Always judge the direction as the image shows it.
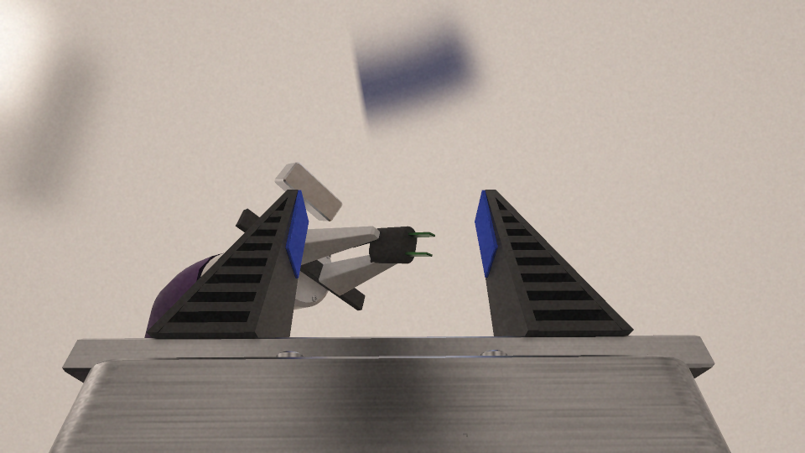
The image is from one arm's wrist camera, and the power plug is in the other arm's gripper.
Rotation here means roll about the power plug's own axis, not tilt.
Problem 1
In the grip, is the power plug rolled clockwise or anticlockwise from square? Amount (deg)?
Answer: 18° anticlockwise
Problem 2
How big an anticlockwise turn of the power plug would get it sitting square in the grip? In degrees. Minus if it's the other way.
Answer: -18
